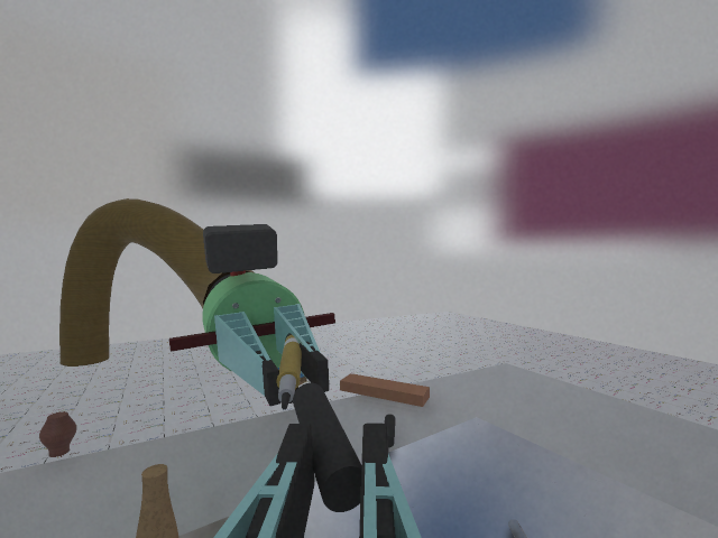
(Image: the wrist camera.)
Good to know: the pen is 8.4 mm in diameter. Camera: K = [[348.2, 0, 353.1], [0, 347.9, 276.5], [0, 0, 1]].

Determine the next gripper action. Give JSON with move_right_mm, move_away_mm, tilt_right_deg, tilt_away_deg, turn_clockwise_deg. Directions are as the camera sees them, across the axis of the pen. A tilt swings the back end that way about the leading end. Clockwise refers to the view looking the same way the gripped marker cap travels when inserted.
{"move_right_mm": -9.6, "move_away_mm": 18.7, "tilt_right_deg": -11, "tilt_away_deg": 2, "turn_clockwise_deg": 0}
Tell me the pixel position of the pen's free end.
[284, 407]
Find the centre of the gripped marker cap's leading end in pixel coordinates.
[308, 397]
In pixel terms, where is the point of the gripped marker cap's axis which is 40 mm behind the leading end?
[336, 465]
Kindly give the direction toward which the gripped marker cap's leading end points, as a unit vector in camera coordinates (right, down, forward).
[-0.31, -0.13, 0.94]
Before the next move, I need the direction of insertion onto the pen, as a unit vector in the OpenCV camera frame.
[-0.12, -0.16, 0.98]
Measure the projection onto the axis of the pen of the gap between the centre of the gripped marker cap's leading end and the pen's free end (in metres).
0.0254 m
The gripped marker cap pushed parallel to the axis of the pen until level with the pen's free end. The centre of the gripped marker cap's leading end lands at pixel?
[309, 369]
